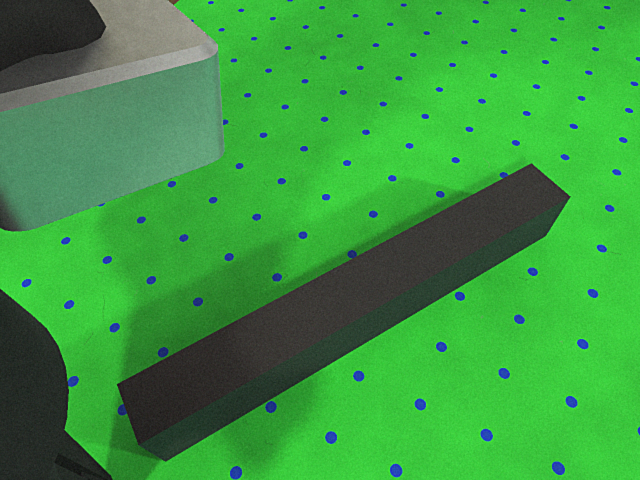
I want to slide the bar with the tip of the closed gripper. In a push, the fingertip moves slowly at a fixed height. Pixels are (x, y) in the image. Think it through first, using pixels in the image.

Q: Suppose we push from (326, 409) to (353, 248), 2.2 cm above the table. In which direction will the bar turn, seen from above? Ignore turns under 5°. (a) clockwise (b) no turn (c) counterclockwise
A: Center of mass: (366, 298)
Looking along the push, its line passes 0.9 cm left of the center of mass.
Pushing on the left turns it clockwise.
Answer: a
